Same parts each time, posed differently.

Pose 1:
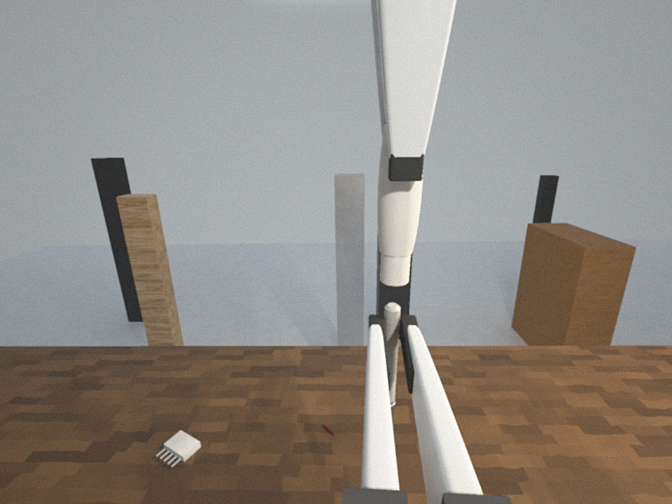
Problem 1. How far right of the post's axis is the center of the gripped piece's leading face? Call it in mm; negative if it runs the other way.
0

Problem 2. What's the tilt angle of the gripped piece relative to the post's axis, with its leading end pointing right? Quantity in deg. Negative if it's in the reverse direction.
0

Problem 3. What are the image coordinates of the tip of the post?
(392, 305)

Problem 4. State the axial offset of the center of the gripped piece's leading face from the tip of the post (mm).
15 mm

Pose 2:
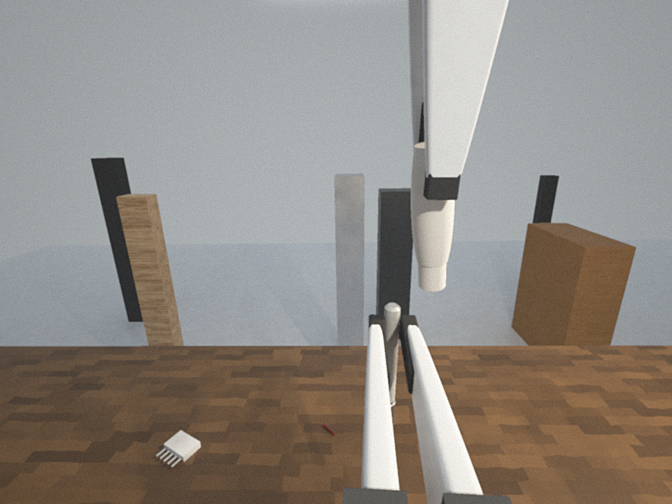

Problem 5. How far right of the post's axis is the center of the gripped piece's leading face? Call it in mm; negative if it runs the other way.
20

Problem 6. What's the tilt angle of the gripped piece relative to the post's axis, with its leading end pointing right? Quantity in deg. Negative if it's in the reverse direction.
5

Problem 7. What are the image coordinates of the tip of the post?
(392, 305)

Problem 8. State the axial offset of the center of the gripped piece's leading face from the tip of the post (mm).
7 mm
